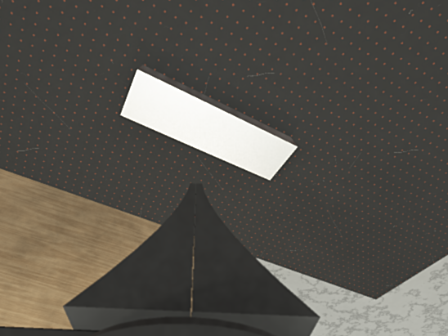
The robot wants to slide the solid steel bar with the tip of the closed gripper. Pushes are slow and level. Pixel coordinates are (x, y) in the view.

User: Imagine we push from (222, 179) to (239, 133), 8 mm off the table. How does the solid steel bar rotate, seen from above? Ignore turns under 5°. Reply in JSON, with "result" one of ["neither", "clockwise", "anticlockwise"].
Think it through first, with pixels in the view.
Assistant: In the view, it goes mostly up.
The center of mass is at (211, 126).
The push's line passes right of the center of mass.
Pushing up, right of the center of mass, turns it counterclockwise.
Answer: {"result": "anticlockwise"}
